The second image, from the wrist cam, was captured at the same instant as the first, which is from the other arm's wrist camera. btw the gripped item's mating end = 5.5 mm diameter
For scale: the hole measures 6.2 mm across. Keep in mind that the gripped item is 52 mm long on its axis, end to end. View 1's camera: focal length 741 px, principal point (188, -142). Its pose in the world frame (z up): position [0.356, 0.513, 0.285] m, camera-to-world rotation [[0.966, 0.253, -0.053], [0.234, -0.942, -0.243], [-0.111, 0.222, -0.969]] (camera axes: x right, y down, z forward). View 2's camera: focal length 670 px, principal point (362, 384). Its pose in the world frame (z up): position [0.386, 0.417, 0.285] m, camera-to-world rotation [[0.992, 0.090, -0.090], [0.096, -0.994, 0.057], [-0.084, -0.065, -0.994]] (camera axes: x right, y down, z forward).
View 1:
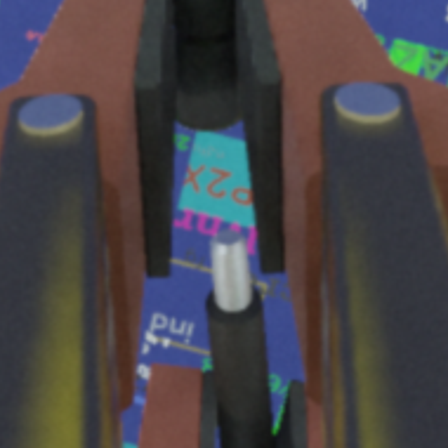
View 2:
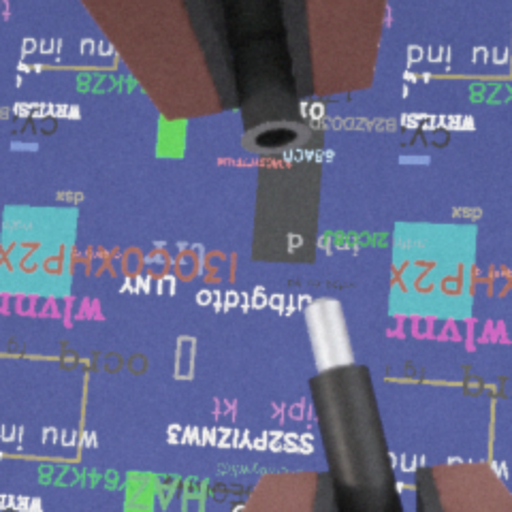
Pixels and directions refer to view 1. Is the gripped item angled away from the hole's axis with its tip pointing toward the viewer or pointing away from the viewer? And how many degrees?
Away, 5°

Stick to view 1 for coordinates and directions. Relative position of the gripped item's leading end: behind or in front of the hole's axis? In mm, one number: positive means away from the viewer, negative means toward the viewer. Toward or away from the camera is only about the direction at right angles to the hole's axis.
3.2

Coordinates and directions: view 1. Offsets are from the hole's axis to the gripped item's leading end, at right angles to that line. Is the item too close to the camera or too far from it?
Too far

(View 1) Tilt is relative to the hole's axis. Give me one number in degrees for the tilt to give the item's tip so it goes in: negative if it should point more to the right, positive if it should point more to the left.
-3°

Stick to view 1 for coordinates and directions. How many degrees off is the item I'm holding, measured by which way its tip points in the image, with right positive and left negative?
-3°

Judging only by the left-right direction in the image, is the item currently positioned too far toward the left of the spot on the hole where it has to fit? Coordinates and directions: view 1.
No

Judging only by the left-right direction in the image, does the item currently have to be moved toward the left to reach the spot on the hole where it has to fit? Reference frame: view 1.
Yes
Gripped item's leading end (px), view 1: (227, 237)
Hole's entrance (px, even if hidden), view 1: (208, 109)
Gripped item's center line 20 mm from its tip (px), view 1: (238, 353)
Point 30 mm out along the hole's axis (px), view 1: (216, 288)
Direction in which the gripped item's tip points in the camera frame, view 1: [-0.09, -0.98, -0.16]
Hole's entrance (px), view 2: (276, 138)
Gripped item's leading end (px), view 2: (320, 301)
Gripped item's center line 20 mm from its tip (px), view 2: (352, 434)
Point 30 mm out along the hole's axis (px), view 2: (313, 342)
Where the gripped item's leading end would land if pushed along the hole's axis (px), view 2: (291, 145)
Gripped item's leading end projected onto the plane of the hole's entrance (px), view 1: (222, 96)

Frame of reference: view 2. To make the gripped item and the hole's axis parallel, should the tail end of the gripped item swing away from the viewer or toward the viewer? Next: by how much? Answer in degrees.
Away, 5°
